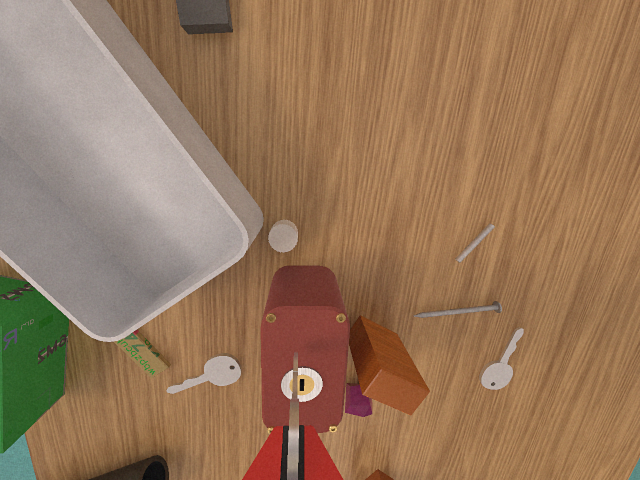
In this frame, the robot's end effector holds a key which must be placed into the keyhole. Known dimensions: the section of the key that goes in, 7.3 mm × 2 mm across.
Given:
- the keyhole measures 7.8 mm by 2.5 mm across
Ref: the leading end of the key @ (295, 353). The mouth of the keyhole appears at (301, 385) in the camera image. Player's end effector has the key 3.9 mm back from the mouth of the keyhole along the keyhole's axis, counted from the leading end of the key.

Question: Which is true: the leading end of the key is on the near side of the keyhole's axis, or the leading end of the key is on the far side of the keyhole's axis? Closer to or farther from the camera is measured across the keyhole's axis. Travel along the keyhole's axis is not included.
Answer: Near side
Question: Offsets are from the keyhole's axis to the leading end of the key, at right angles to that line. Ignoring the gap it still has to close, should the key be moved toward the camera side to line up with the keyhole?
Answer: No
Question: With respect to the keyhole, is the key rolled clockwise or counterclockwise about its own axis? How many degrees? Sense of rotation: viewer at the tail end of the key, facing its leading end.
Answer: 0°
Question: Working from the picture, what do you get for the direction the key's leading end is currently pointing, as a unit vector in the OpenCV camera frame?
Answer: [-0.07, -0.27, 0.96]
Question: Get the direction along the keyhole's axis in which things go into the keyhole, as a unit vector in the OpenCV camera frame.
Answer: [-0.07, -0.27, 0.96]
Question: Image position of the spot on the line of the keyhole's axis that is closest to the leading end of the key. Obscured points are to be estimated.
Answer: (301, 391)
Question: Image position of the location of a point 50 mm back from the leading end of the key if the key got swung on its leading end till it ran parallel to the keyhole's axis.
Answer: (292, 458)
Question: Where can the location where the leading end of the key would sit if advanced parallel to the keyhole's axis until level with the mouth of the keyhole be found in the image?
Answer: (296, 348)
